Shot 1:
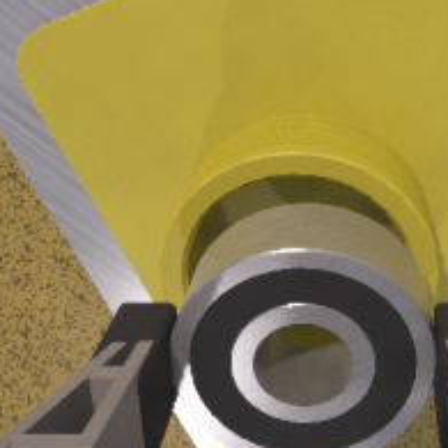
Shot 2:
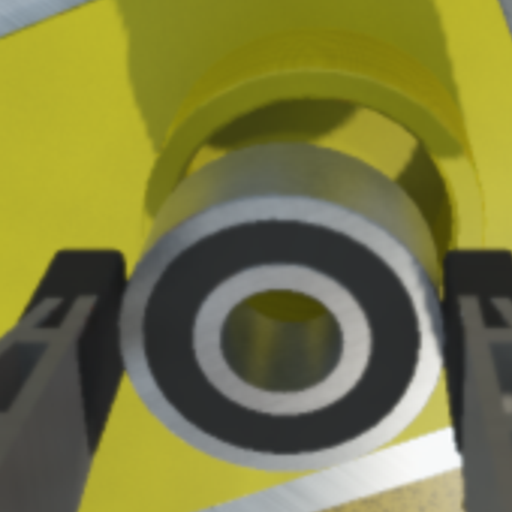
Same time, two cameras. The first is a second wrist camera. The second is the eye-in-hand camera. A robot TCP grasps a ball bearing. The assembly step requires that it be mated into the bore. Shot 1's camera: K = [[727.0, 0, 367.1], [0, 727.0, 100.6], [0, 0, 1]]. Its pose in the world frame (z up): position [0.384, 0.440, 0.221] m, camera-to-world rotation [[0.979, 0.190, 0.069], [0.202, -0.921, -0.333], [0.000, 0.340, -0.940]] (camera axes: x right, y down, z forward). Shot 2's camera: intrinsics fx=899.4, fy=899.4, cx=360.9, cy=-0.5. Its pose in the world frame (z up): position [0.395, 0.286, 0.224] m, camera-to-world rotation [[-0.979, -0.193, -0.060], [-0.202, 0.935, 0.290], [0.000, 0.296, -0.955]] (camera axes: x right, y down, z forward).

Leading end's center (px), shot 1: (309,309)
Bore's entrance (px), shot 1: (299,280)
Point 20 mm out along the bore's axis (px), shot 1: (288,350)
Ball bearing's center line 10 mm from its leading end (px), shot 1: (305,347)
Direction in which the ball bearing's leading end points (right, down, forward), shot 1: [-0.01, -0.34, 0.94]
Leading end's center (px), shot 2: (291,275)
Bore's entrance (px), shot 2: (314,229)
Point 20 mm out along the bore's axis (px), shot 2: (306,310)
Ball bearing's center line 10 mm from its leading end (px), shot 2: (284,320)
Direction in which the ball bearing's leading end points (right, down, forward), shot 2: [0.01, -0.30, 0.95]
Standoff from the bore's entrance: 10.6 mm
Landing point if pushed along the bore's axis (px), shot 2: (296,235)
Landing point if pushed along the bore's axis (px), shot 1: (313,275)
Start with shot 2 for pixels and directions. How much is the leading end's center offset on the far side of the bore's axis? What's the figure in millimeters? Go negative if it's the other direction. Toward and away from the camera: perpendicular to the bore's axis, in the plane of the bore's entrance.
1.3
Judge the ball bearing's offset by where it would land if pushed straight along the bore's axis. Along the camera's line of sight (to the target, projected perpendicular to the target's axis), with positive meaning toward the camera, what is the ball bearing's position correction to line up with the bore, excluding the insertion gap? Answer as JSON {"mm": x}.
{"mm": 1.3}
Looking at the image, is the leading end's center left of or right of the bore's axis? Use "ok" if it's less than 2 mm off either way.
Left
